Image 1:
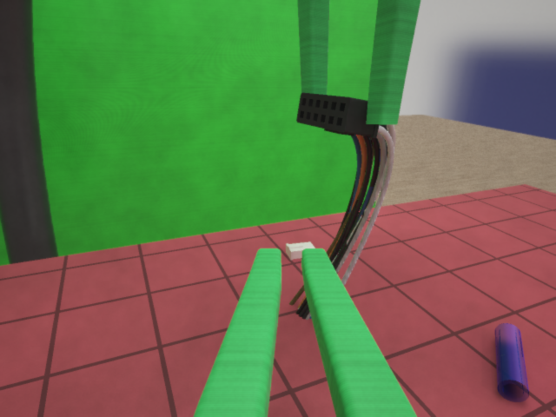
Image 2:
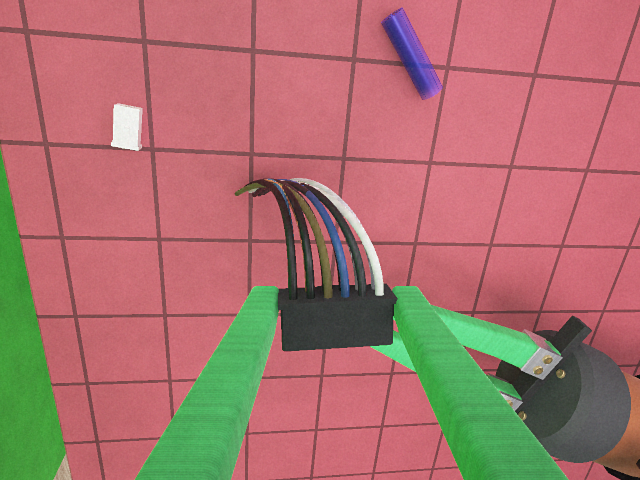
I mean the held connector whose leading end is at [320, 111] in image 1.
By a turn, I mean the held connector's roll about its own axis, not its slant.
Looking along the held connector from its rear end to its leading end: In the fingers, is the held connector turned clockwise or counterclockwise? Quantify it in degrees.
5.8 degrees counterclockwise

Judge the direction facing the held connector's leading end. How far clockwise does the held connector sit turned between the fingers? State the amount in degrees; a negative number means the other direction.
5.8

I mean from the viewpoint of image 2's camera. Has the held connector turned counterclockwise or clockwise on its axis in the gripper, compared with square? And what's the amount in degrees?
5.8 degrees counterclockwise
